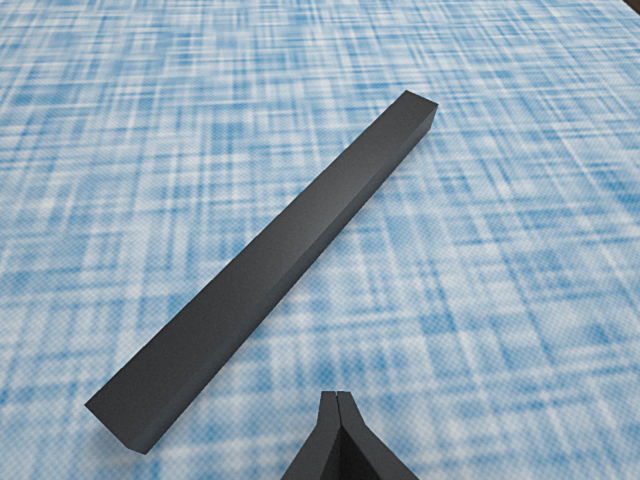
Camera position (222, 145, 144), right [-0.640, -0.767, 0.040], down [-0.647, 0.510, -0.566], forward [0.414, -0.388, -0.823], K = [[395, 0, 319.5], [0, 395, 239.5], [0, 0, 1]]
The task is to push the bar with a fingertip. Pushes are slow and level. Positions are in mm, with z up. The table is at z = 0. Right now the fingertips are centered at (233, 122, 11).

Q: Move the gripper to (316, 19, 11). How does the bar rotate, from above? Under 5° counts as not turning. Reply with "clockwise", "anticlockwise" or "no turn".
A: anticlockwise

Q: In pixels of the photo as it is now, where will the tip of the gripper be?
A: (381, 140)

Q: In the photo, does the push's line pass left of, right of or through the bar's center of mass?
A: Right of it
